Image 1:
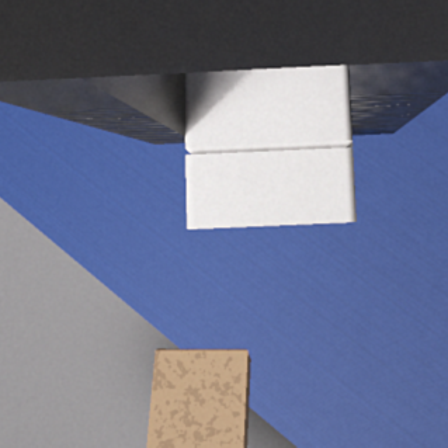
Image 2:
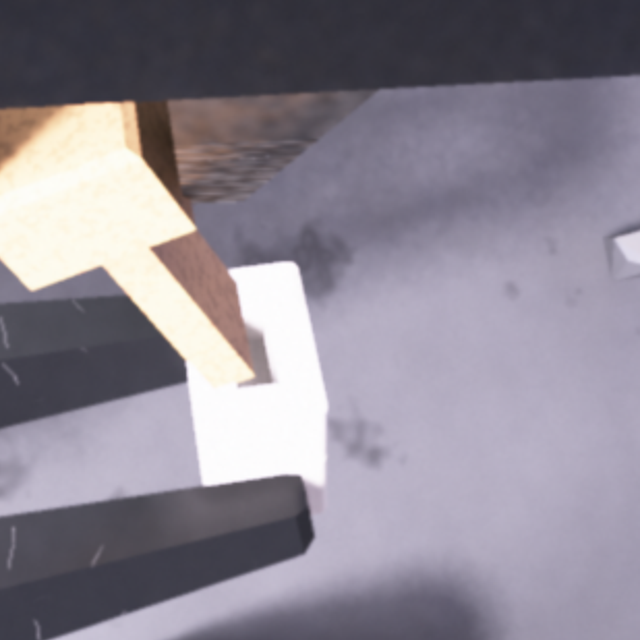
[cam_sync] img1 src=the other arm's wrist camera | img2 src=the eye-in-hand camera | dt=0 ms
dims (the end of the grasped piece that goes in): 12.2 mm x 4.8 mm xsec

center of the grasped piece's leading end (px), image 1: x=204, y=352
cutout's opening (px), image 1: x=275, y=224
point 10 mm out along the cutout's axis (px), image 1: x=278, y=298
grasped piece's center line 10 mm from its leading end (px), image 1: x=198, y=432
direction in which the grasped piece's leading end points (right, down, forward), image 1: [0.01, -0.85, 0.52]
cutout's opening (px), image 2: x=250, y=342
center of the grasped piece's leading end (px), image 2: x=227, y=336
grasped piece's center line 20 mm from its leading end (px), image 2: x=151, y=245
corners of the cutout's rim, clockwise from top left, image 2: x=222, y=303, x=263, y=298, x=279, y=383, x=236, y=389
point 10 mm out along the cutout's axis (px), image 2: x=247, y=293
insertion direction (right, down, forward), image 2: [0.06, 0.73, 0.68]
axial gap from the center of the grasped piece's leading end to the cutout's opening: 1.63 cm
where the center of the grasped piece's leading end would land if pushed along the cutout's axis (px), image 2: x=232, y=416
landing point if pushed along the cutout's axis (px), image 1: x=201, y=227
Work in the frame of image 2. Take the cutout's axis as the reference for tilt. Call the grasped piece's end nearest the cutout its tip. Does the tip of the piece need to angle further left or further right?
Further left
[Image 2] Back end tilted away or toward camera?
toward
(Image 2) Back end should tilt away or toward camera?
away
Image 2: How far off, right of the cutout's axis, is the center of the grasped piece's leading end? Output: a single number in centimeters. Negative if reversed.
-0.27
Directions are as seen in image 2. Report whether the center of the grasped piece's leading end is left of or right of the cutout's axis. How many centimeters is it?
0.27 cm left
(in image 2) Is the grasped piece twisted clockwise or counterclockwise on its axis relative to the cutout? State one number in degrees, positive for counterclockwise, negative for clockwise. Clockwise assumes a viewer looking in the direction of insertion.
-0.2
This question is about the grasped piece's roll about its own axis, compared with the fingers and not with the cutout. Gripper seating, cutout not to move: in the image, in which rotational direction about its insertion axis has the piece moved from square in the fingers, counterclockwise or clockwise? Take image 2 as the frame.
Counterclockwise
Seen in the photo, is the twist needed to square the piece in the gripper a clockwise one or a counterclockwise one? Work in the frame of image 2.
It's a clockwise twist.
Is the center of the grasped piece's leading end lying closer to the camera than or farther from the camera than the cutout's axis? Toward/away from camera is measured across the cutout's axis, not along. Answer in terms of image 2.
closer
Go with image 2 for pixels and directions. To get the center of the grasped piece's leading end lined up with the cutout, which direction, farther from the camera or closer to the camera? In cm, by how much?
1.02 cm farther
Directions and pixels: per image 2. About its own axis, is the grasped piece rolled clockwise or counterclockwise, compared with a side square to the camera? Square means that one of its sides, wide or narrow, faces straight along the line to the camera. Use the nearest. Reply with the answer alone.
clockwise
